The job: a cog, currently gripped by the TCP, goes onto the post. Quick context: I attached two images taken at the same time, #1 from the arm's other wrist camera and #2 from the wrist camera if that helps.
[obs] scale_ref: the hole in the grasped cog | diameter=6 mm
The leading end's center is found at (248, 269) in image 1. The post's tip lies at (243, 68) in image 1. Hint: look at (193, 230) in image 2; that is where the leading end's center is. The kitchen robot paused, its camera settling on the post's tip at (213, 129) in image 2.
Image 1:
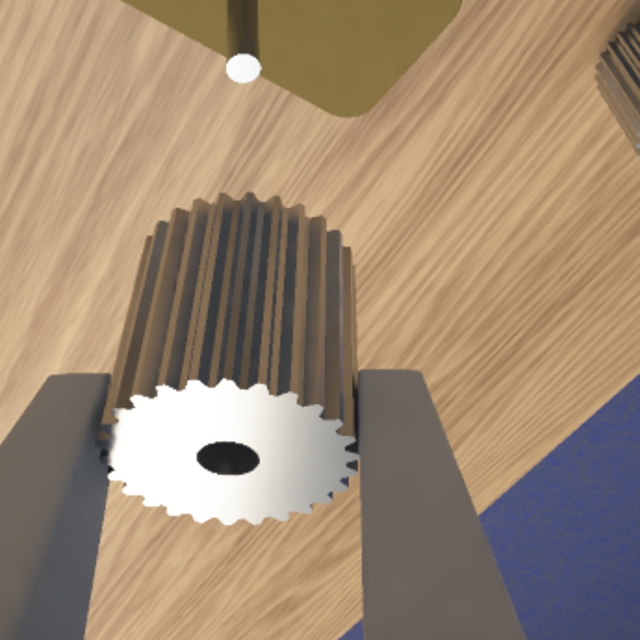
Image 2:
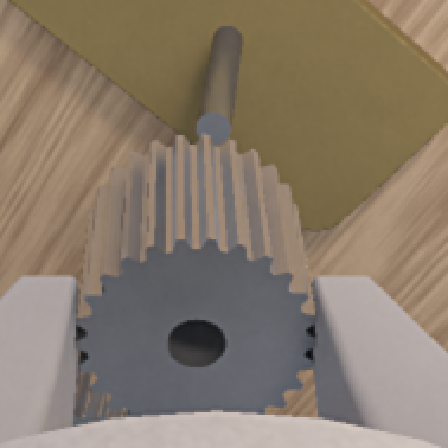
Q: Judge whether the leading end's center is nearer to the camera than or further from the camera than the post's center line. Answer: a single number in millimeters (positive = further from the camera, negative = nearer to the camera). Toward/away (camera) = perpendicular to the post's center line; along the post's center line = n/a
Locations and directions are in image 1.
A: 4.1
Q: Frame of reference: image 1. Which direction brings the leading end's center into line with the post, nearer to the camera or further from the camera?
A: nearer
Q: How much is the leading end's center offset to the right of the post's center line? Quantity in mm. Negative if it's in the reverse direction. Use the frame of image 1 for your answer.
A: 0.3
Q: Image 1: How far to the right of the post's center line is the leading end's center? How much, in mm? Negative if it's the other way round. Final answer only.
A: 0.3
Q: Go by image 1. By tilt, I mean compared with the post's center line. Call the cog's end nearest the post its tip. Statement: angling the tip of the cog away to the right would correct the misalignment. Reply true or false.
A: false
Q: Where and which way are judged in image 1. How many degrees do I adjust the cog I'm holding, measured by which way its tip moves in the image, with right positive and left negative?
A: -5.5°
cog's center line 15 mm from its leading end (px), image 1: (236, 383)
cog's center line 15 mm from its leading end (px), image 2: (195, 300)
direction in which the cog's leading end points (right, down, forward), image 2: [0.00, -0.56, 0.83]
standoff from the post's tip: 35.5 mm
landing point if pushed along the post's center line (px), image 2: (214, 102)
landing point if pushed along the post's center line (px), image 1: (245, 91)
